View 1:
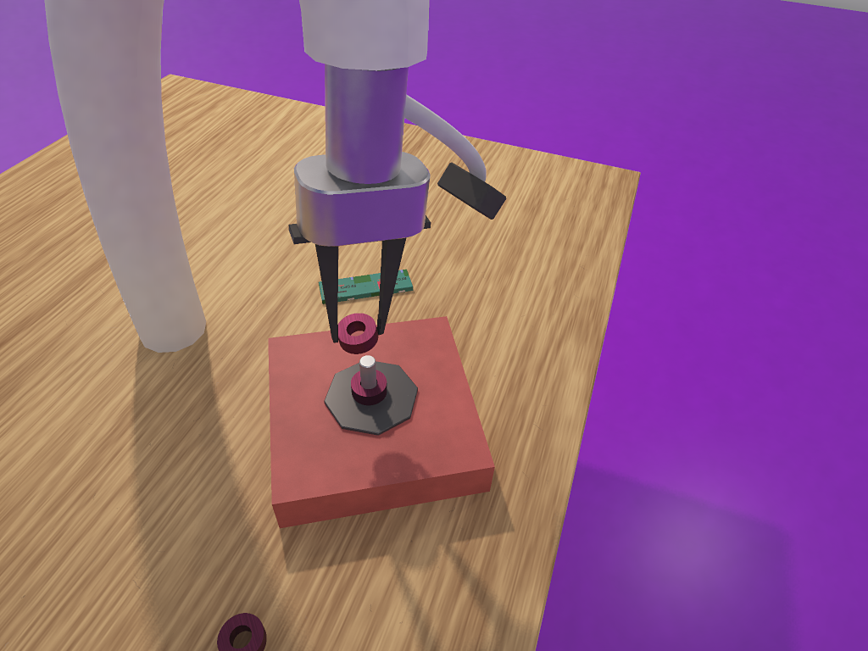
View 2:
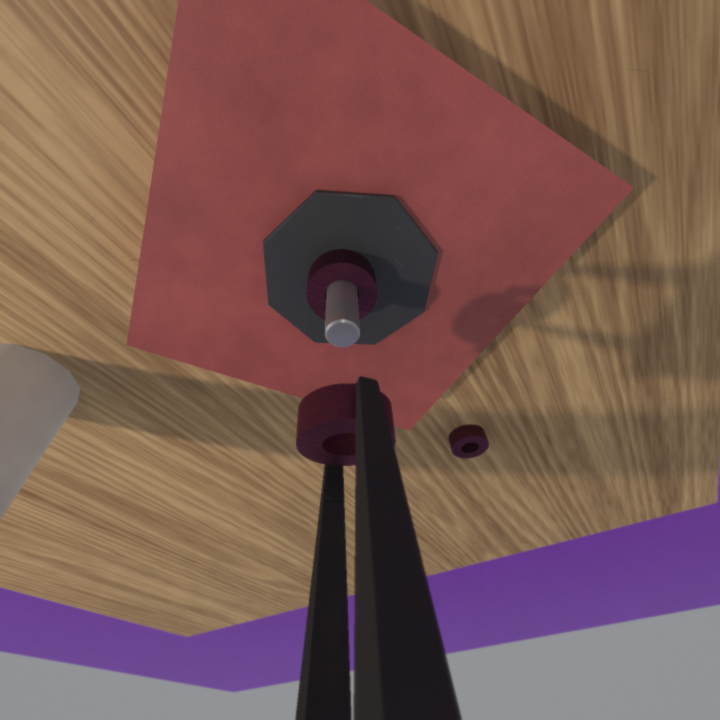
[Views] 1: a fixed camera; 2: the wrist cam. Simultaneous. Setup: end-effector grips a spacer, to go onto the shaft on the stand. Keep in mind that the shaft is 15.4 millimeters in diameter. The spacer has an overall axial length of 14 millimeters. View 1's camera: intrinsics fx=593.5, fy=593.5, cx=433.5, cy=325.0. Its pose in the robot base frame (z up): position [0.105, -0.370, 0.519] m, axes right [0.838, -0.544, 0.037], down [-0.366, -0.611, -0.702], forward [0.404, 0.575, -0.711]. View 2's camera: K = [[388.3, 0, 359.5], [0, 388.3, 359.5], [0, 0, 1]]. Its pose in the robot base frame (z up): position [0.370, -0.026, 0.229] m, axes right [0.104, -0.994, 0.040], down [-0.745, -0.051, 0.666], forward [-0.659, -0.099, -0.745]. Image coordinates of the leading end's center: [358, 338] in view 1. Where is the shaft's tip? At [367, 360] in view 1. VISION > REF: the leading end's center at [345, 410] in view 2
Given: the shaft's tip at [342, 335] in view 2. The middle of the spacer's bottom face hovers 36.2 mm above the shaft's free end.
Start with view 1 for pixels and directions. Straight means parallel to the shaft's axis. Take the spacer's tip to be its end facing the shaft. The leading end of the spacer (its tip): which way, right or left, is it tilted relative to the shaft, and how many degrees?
Right, 7°

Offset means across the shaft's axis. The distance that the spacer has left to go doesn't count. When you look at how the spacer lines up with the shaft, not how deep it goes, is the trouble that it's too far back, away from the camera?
No

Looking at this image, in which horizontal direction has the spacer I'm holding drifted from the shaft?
To the left.

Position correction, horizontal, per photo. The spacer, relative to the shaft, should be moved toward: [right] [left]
Right

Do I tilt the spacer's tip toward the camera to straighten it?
Yes.
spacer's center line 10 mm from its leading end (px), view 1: [356, 331]
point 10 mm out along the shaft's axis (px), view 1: [366, 353]
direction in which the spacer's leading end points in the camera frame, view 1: [0.07, 0.62, 0.78]
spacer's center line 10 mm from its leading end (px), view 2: [345, 434]
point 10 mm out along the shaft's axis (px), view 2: [342, 350]
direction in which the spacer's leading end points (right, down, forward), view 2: [-0.05, -0.77, 0.64]
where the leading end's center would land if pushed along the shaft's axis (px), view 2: [344, 348]
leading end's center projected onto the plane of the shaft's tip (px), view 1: [360, 364]
